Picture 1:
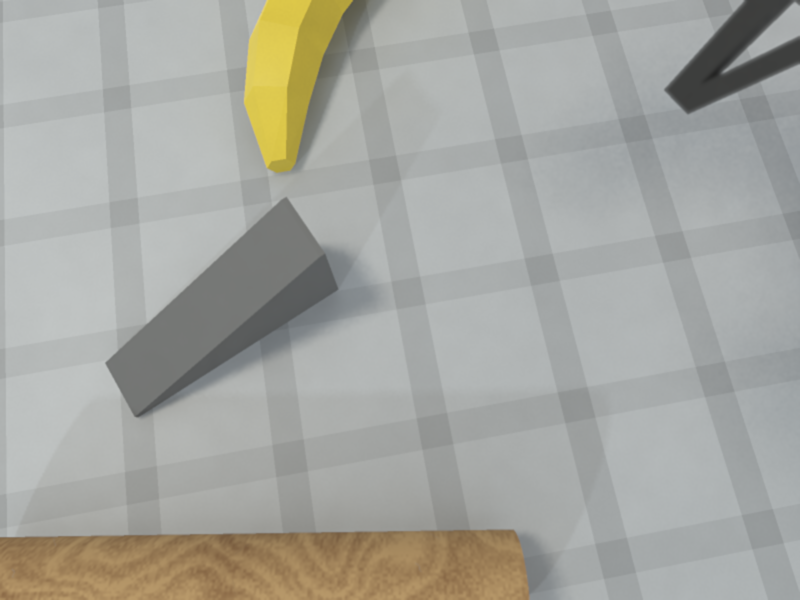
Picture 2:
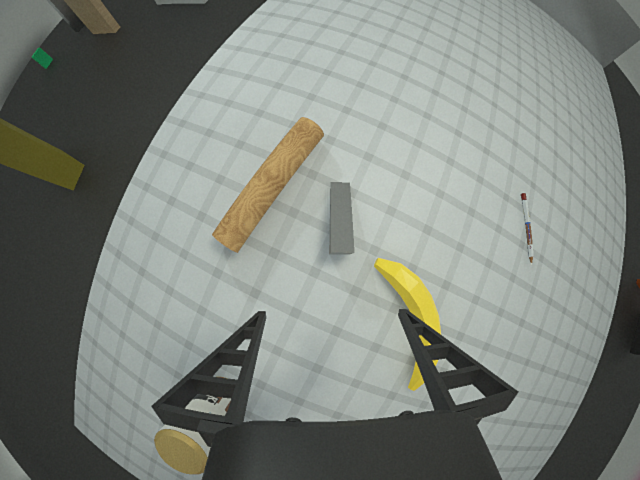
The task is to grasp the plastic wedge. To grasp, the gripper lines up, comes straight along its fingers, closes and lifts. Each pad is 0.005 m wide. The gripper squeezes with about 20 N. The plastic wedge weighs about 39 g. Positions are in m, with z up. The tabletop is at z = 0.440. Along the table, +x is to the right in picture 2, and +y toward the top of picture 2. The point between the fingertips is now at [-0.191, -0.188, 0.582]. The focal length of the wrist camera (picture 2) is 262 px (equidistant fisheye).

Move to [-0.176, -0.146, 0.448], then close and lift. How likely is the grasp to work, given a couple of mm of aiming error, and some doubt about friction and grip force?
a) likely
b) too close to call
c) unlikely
b
